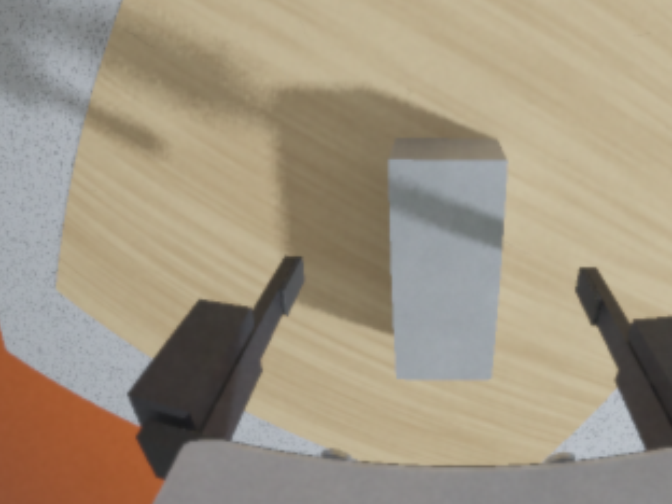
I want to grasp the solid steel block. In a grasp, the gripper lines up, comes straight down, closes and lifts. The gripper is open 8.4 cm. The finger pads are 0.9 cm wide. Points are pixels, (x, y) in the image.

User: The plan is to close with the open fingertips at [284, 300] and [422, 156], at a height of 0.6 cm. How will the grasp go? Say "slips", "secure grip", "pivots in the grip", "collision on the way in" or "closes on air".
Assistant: collision on the way in
